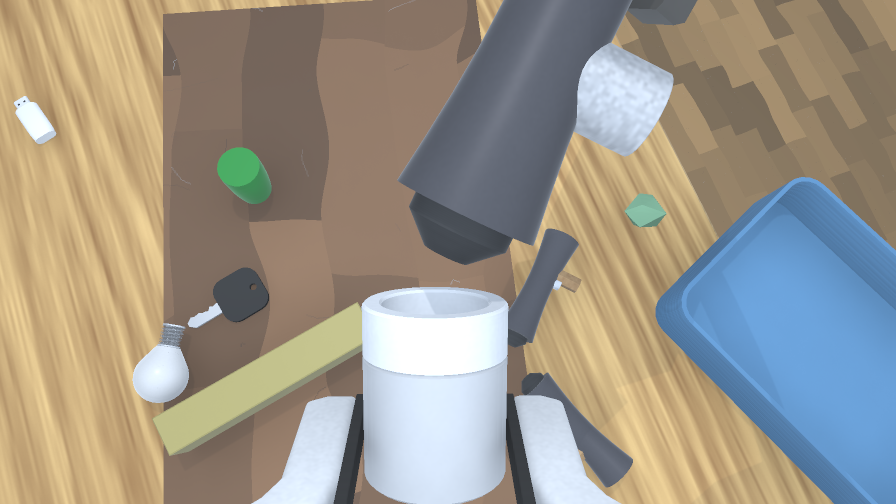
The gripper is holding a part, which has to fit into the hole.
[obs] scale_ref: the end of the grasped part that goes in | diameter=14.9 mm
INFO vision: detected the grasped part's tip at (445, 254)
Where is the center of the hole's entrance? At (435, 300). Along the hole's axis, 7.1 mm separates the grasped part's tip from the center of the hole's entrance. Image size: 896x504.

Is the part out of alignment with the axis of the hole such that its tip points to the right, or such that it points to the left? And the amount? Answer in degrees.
25° left

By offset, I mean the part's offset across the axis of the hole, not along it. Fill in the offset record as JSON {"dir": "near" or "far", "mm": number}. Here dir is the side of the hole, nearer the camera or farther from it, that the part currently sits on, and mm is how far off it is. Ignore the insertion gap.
{"dir": "near", "mm": 2}

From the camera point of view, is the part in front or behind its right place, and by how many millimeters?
In front, 2 mm

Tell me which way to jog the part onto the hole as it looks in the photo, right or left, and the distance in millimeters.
Left, 1 millimeter

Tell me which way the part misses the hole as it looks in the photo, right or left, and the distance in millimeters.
Right, 1 millimeter
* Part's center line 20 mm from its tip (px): (508, 122)
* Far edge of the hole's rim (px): (435, 289)
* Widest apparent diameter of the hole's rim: 107 px
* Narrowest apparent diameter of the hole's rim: 24 px
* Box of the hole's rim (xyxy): [381, 290, 488, 313]
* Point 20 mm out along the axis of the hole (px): (435, 160)
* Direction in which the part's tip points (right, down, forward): [-0.43, 0.90, 0.11]
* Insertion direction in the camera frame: [0.00, 0.99, 0.14]
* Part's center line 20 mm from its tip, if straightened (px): (445, 107)
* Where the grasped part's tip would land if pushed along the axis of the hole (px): (445, 304)
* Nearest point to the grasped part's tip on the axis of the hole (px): (435, 252)
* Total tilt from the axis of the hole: 25°
